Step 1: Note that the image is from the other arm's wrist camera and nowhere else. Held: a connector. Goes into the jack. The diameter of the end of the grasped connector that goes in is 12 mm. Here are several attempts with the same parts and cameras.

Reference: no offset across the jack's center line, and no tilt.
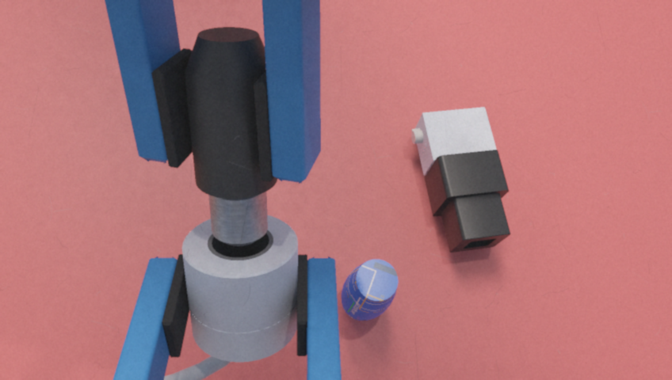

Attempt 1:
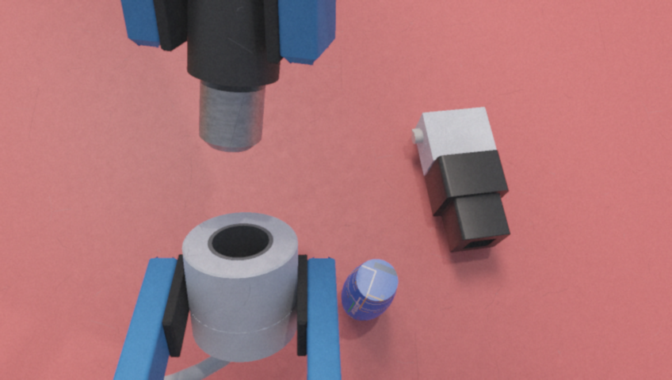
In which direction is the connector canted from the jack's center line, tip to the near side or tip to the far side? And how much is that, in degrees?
2.5° to the near side
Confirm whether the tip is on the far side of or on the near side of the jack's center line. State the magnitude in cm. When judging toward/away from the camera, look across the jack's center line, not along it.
0.22 cm to the near side

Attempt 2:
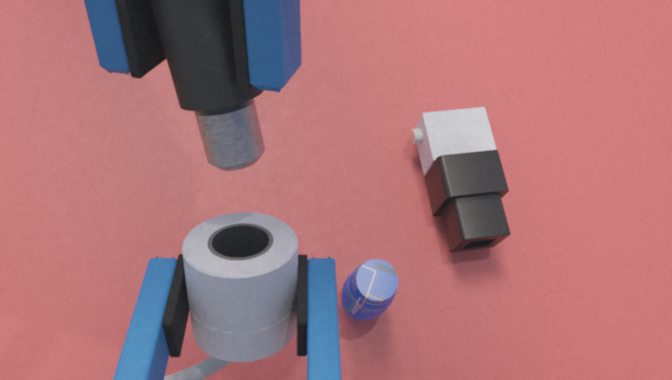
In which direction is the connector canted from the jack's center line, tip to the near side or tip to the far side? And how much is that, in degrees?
6.5° to the near side
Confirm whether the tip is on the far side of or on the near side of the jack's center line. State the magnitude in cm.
0.22 cm to the far side

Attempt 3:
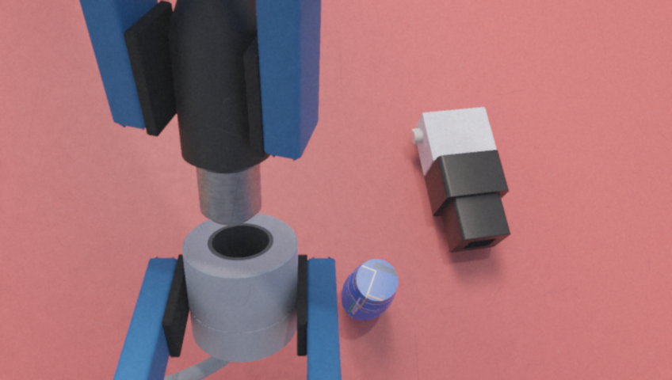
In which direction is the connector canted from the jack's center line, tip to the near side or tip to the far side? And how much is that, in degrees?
0.0°
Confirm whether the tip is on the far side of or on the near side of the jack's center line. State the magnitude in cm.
0.67 cm to the near side

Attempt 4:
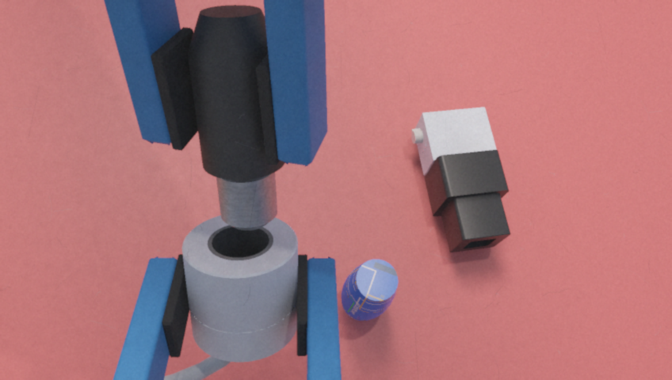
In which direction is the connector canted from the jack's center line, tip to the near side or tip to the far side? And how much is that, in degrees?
0.7° to the near side
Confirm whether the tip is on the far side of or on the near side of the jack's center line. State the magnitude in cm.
0.05 cm to the near side

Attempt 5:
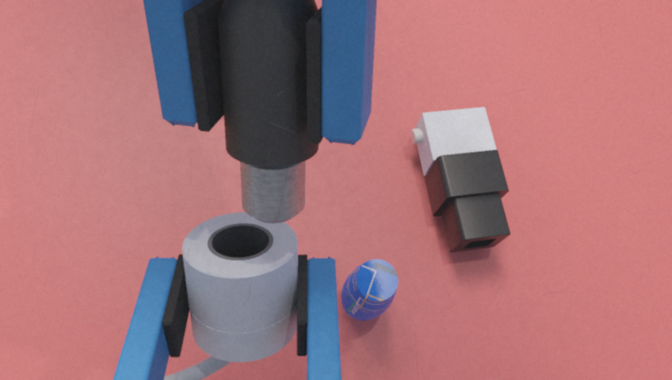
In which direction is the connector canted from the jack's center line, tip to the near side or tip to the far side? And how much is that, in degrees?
0.2° to the far side
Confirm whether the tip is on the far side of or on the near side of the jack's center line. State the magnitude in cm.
1.06 cm to the near side

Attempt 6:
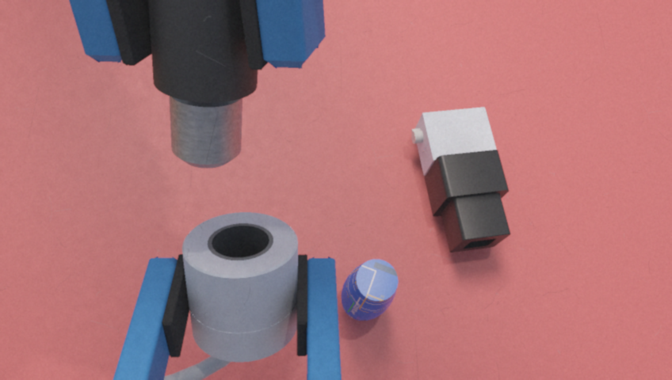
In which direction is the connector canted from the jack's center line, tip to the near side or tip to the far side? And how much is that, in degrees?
3.3° to the far side
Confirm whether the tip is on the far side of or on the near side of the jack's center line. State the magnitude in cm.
1.10 cm to the near side

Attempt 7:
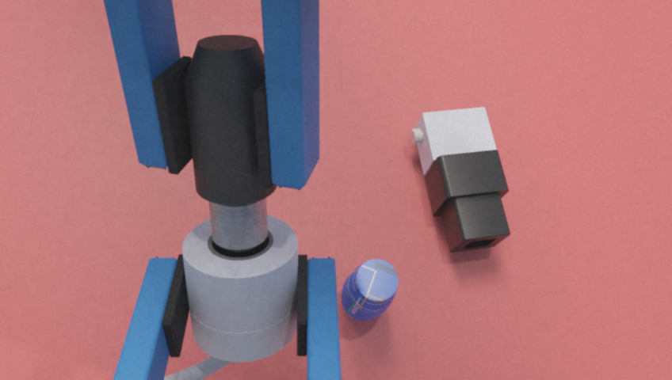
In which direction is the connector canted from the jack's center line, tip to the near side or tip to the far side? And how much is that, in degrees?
0.1° to the near side
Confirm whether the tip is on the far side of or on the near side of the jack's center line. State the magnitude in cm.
0.00 cm
